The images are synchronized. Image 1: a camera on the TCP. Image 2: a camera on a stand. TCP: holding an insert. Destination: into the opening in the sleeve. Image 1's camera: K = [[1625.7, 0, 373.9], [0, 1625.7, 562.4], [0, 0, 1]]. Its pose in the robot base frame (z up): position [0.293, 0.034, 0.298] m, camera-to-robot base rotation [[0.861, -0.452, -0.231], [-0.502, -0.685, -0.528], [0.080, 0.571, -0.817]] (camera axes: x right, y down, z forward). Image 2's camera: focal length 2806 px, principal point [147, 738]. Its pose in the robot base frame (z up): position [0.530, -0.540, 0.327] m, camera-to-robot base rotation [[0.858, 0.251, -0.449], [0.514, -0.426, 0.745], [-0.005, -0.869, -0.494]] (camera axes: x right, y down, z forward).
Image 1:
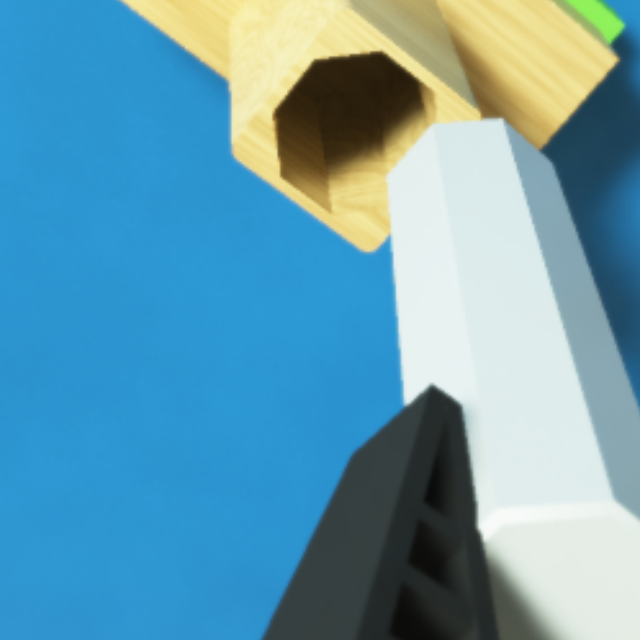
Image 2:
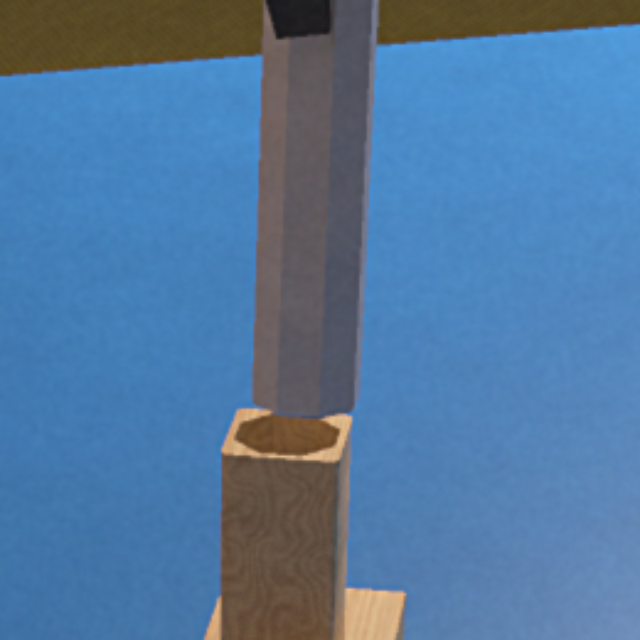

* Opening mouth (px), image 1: [357, 135]
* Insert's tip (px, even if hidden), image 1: [470, 200]
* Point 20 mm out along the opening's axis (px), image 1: [368, 191]
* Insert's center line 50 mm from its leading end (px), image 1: [503, 359]
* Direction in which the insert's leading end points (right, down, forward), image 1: [-0.02, -0.53, 0.85]
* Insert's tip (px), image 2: [305, 402]
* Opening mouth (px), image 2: [287, 434]
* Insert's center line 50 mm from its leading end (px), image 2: [314, 167]
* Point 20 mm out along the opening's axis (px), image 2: [289, 348]
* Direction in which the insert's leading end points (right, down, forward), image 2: [-0.01, 0.91, 0.42]
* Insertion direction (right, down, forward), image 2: [0.00, 0.87, 0.49]
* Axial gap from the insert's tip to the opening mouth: 1.3 cm
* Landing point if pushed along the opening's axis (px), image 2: [304, 461]
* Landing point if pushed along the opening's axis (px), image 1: [458, 162]
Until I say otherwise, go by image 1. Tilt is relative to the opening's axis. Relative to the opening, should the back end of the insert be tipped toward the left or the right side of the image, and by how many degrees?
Toward the right side, 3 degrees
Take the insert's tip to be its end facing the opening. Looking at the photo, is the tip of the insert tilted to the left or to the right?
To the right.
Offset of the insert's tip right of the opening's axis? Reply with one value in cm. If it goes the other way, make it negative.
1.2
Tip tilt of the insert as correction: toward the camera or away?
As correction, the tip should be tilted 4° toward the camera.
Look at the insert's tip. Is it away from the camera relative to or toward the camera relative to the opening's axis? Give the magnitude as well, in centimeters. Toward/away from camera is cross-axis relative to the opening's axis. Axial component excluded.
Away, 0.8 cm
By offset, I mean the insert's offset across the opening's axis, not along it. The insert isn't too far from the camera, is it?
Yes, it is.
